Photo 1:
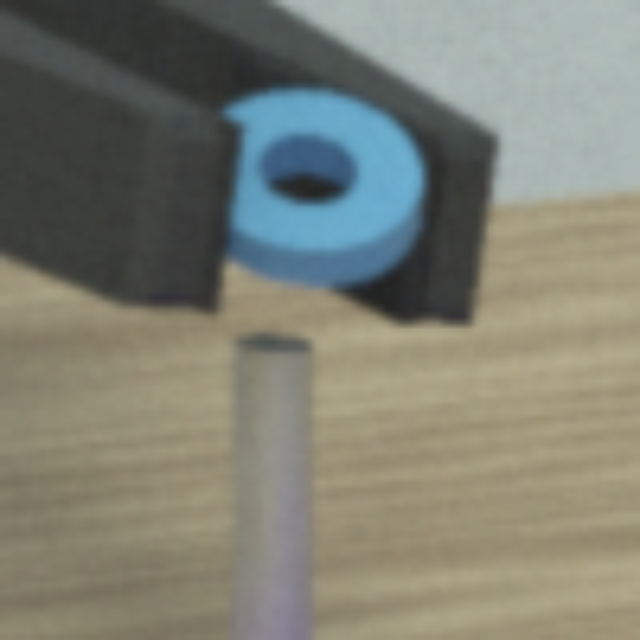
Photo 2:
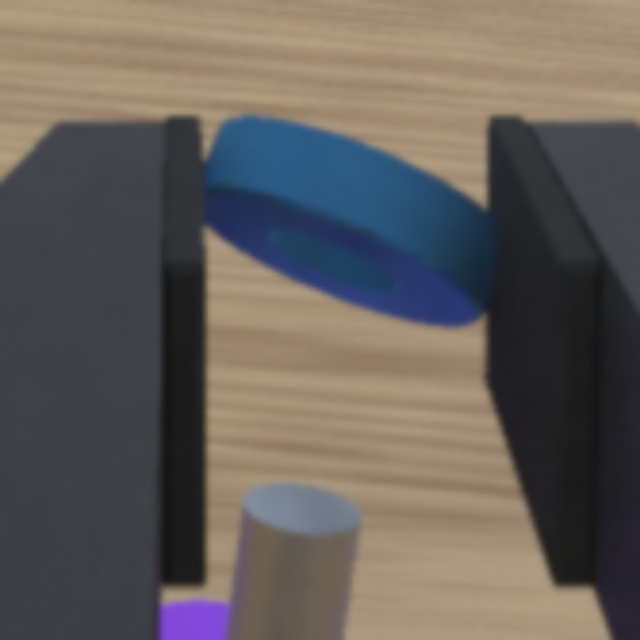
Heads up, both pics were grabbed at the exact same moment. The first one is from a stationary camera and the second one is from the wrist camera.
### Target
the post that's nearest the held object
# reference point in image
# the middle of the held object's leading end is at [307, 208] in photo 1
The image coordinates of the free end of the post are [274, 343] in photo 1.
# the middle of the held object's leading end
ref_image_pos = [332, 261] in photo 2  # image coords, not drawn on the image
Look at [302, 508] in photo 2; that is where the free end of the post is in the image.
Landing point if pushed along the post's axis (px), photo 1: [306, 358]
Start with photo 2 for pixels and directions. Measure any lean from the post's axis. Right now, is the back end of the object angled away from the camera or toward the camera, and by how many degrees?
Away from the camera, 32 degrees
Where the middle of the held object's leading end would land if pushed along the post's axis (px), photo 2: [304, 468]
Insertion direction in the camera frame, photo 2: [-0.12, 0.97, 0.19]
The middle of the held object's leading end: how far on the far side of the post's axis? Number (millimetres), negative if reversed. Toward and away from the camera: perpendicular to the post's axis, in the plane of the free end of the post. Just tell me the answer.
6
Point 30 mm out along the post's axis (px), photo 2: [372, 3]
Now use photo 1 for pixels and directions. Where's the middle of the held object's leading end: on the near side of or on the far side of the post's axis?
Near side
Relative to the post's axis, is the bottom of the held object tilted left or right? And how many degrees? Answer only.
Left, 1 degree
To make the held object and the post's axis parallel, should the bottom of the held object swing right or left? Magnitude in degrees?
Right, 1 degree
